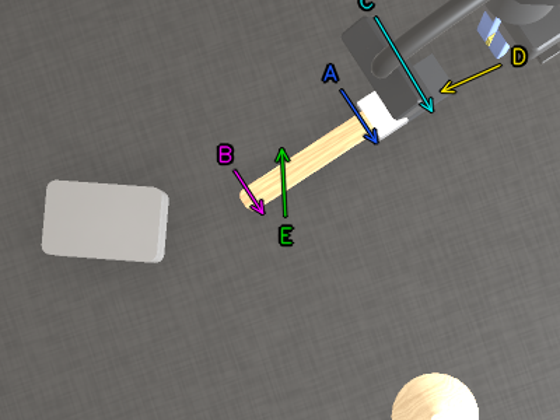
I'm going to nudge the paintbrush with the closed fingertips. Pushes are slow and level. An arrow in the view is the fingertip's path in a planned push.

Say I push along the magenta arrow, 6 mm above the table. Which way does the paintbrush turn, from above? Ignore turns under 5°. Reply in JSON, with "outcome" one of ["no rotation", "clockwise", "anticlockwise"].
{"outcome": "anticlockwise"}
